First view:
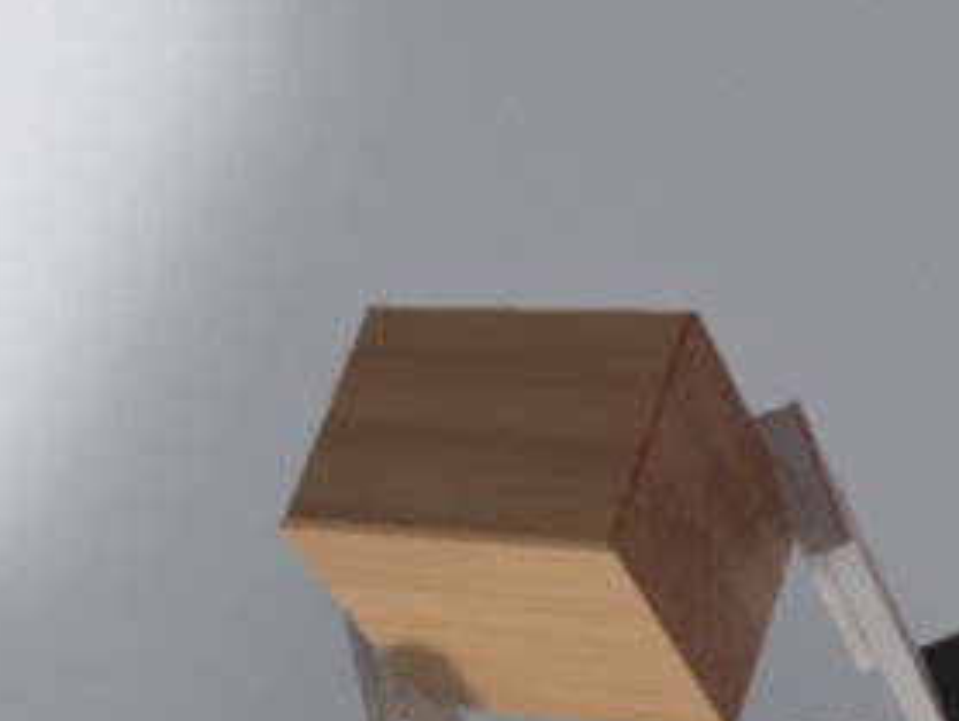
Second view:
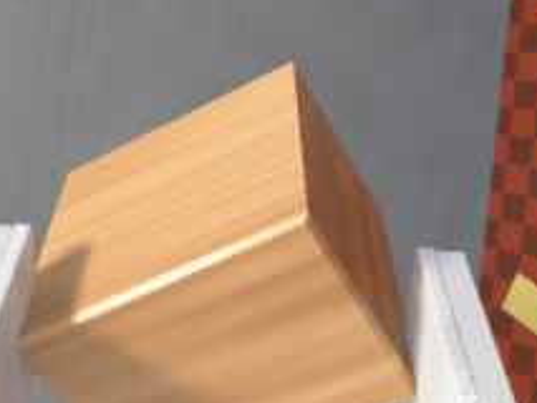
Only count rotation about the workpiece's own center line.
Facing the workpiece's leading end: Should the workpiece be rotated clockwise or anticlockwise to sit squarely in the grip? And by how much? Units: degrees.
Anticlockwise, 32.0°
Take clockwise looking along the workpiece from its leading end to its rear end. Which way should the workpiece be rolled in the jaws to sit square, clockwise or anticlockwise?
Anticlockwise
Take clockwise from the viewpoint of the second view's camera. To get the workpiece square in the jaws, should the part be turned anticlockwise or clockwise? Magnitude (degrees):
Clockwise, 32.0°
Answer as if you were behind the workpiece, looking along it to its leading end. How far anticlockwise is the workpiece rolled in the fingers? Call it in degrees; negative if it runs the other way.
32.0
